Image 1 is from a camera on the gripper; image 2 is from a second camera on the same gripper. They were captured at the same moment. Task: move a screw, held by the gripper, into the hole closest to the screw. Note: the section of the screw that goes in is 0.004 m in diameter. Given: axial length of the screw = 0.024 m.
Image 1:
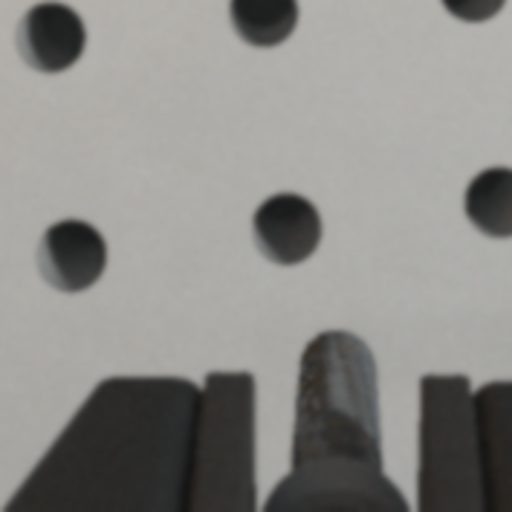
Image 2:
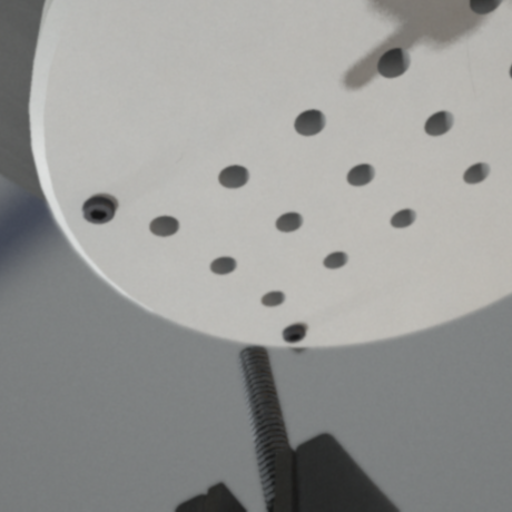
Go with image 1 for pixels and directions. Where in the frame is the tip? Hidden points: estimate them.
x=337, y=367
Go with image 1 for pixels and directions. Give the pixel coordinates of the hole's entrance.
x=286, y=229
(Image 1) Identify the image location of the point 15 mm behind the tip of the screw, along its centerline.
x=336, y=485
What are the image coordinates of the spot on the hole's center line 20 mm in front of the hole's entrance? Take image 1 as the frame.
x=291, y=307
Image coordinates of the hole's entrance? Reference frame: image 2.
x=234, y=177
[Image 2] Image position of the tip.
x=252, y=354
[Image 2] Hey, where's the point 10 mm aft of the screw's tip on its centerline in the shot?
x=268, y=429
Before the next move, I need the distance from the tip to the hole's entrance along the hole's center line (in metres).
0.0314 m
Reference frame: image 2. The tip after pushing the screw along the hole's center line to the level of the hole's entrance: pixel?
x=223, y=183
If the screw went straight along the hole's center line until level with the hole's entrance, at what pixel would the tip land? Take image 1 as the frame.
x=317, y=228
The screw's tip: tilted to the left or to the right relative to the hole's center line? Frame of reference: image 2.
Left
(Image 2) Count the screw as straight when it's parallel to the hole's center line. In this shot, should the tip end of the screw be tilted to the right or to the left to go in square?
It should be tilted to the right.
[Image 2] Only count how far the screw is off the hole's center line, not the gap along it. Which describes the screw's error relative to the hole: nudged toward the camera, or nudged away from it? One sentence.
It's nudged away from the camera.
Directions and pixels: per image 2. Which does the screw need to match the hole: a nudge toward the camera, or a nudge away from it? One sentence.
It needs a nudge toward the camera.
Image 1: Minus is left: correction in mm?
-2.1 mm
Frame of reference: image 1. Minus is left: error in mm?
2.1 mm
